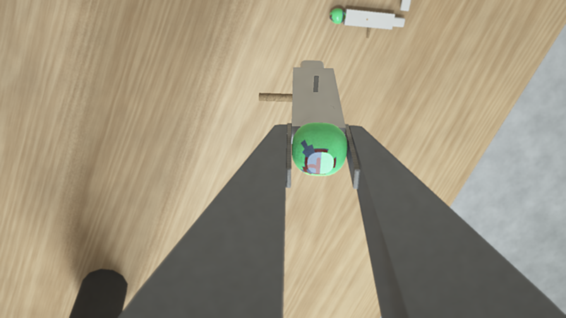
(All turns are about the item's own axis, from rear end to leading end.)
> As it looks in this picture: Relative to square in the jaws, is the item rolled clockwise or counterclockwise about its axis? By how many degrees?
1 deg clockwise
